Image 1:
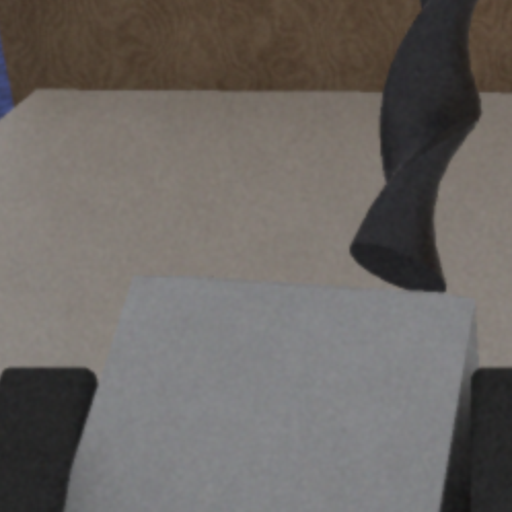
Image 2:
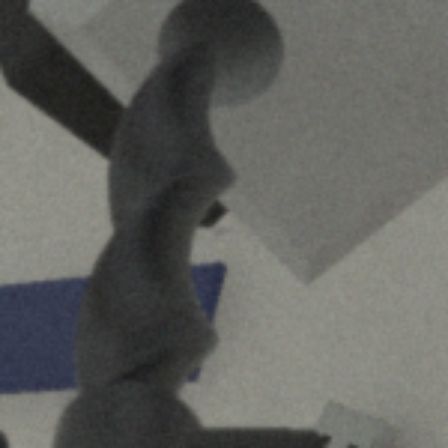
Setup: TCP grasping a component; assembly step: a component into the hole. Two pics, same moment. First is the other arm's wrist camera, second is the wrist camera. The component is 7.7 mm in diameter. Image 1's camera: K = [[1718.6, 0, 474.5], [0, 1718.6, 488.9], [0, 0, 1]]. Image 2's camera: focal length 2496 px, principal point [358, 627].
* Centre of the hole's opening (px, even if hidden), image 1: [363, 355]
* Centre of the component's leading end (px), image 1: [398, 269]
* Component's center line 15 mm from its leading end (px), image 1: [428, 121]
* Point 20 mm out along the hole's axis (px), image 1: [407, 150]
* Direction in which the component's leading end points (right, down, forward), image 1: [-0.13, 0.82, -0.56]
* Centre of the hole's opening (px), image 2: [220, 49]
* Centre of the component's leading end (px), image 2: [184, 95]
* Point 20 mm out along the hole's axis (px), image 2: [202, 189]
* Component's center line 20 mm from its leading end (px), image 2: [161, 245]
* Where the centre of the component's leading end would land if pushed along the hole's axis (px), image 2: [191, 49]
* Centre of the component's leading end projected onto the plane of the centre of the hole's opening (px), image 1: [382, 345]
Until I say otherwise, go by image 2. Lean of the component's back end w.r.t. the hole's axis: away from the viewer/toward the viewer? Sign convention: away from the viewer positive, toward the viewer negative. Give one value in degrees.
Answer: 0.0
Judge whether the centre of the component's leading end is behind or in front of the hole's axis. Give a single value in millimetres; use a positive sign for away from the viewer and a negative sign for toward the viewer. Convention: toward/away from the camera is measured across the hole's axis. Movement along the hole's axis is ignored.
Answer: +0.3
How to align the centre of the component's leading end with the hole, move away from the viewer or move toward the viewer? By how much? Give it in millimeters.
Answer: 0.3 mm toward
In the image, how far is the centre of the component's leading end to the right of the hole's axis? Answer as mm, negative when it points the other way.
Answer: -1.9
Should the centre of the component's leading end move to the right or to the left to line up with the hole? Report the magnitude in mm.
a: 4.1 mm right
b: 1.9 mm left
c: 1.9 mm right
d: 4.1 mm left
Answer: c
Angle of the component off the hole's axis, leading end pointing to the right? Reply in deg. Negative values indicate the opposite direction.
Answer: 0.0
